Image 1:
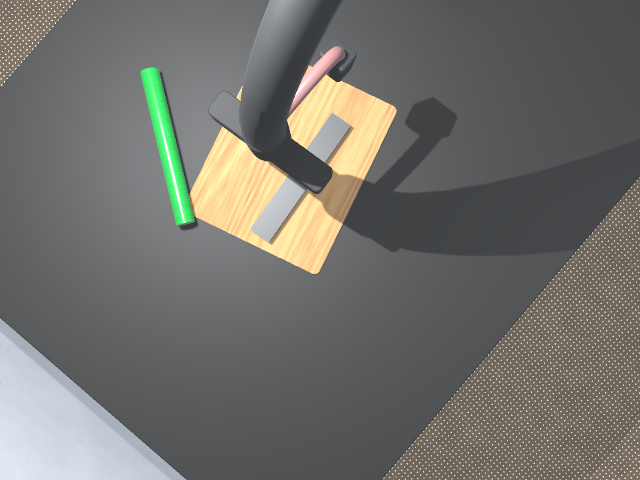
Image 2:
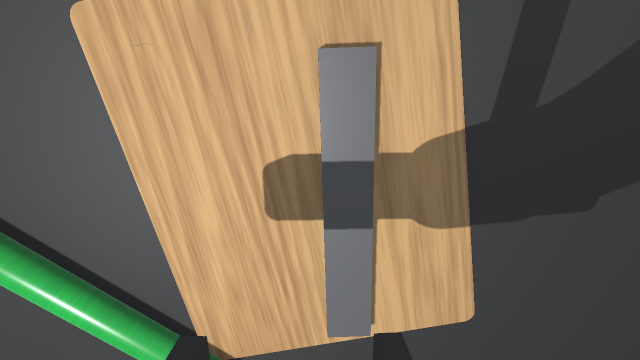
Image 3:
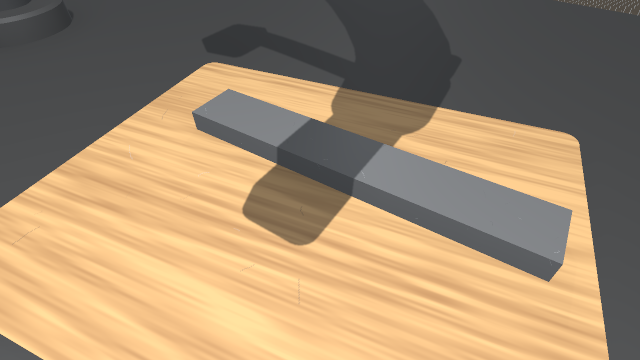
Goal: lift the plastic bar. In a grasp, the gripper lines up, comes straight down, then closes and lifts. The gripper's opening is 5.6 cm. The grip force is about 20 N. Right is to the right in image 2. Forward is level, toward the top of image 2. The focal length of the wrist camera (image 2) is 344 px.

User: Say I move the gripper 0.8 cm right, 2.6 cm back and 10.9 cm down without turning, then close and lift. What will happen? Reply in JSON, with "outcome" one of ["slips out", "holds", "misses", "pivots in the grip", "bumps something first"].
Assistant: {"outcome": "bumps something first"}
